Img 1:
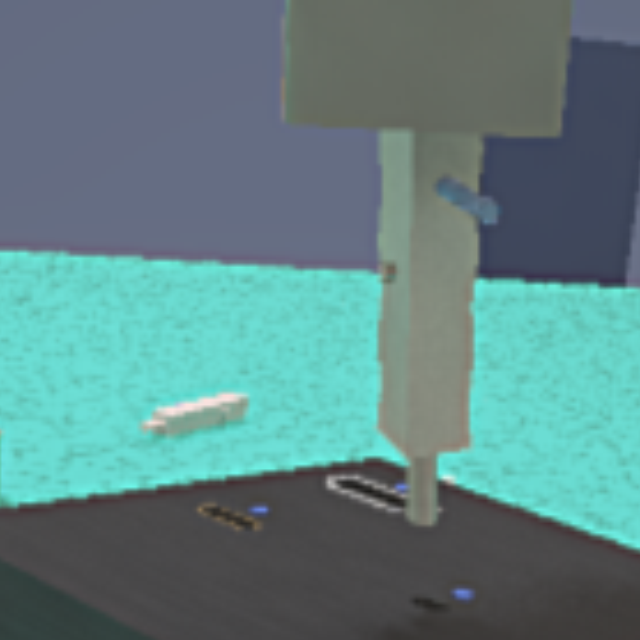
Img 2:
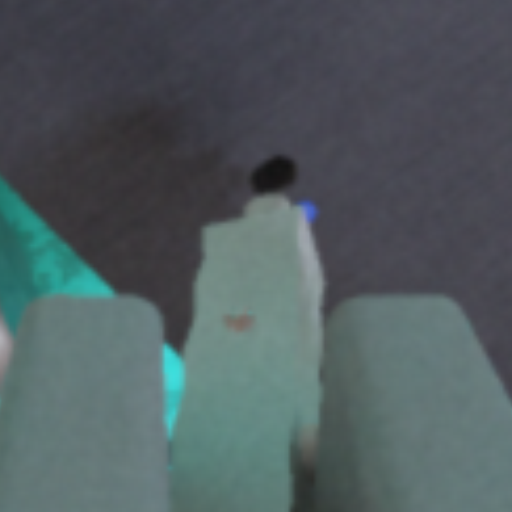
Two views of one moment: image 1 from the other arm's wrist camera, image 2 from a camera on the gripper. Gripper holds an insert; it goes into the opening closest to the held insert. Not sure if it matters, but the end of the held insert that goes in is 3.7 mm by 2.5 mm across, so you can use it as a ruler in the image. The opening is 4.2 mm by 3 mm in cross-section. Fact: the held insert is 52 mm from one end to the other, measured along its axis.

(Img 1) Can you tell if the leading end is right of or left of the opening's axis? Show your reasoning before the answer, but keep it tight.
Leading end at (421, 518), opening at (431, 603)
Gap along the axis ≈ 9.4 mm
Pushed straight in, it lands at (411, 607)
Its miss has a component of 20.0 px left
Scale that way ≈ 9.95 px/mm
Offset = 20.0 / 9.95 = 2.0 mm
Answer: Left
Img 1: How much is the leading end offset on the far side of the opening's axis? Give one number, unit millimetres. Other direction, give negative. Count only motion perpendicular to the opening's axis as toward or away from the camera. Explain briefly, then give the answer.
Img 1: leading end at (421, 518), opening at (431, 603)
Img 2: leading end at (268, 209), opening at (273, 176)
Let g be the gap along the axis, d the offset away from img 1's camera, and s the offset to the right in img 1
s ≈ -2.0 mm
In img 1 it looks 8.3 mm out along the axis: 0.95 g + 0.32 d = 8.3
In img 2 it looks -1.1 mm across the axis (right is positive): 0.92 d - 0.39 s = -1.1
Solving: g = 9.4 mm, d = -2.0 mm
Answer: -2.0
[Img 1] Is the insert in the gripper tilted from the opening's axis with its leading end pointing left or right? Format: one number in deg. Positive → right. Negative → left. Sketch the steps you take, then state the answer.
Leading end at (421, 518)
30 mm back along its center line: (428, 223)
If it were straight, that would be at (456, 214)
The difference has a component of 25.9 px left
At about 10.82 px/mm, that's 25.9 / 10.82 = 2.4 mm
Its rear end leans asin(2.4 / 30) = 5° that way, so its leading end points right
Answer: 5
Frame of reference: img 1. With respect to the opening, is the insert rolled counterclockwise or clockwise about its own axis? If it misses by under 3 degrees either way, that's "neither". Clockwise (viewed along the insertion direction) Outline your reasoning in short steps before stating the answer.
Across its leading end, its midline runs from (409, 520) to (433, 516)
Matched to the opening, that would run from (412, 522) to (430, 514)
So it's rolled about 22° clockwise
Answer: Clockwise
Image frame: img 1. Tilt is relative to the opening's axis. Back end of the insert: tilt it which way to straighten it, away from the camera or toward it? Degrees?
Away from the camera, 10°
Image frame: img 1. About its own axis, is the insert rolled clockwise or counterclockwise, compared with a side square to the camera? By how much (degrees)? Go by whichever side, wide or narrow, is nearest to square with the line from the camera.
Unclear from this view: somewhere between 16 degrees clockwise and 41 degrees counterclockwise. A closer look or another angle would help.
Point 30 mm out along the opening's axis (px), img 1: (466, 312)
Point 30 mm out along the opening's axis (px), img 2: (325, 381)
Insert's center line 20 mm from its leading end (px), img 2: (258, 326)
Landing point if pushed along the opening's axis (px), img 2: (255, 154)
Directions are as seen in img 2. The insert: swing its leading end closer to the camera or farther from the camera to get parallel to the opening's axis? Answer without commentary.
Closer
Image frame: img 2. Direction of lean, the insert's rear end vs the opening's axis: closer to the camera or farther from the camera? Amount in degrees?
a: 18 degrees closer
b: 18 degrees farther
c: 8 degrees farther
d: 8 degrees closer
d
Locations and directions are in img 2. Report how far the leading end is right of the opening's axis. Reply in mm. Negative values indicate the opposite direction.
-1.1
